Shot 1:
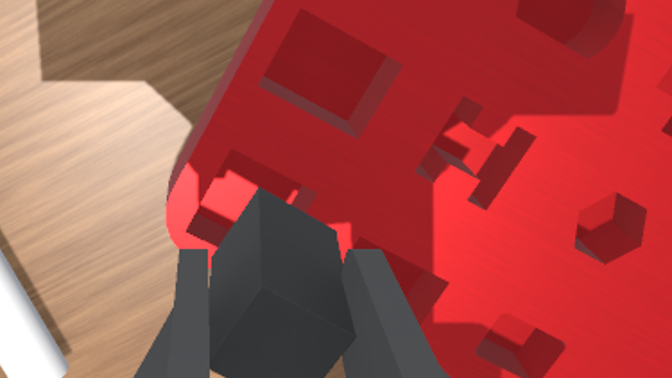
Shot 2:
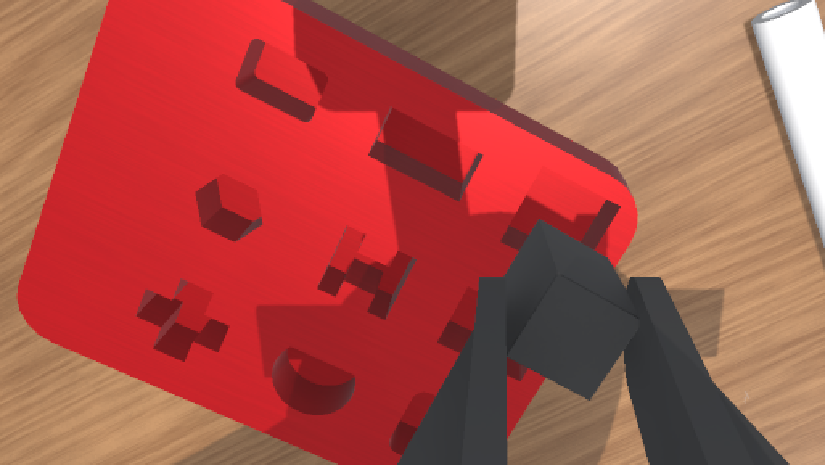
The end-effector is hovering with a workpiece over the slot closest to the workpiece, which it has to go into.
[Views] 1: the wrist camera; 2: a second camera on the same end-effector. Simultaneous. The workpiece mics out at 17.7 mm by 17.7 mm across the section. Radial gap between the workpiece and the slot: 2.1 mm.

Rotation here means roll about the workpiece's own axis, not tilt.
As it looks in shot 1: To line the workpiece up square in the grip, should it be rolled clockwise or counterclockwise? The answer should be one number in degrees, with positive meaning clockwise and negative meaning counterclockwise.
-30
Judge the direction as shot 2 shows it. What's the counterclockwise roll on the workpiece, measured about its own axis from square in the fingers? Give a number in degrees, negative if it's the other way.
-30
